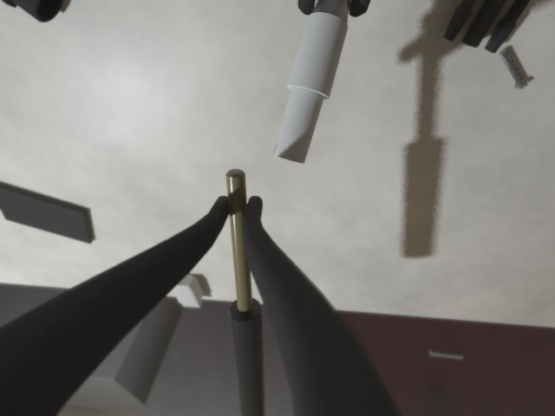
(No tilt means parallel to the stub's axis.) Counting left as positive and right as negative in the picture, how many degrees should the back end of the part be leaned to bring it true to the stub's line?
16°
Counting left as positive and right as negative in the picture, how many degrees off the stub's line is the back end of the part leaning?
-16°
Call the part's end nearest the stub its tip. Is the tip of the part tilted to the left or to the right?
The tip is tilted to the left.
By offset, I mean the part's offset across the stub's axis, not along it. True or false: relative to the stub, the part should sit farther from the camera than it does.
False
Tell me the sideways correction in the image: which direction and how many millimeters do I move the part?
Left, 18.2 mm
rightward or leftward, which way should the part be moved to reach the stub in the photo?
leftward
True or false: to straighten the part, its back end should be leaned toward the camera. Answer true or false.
true
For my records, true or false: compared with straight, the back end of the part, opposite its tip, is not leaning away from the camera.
False
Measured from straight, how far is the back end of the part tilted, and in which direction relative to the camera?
12°, away from the camera
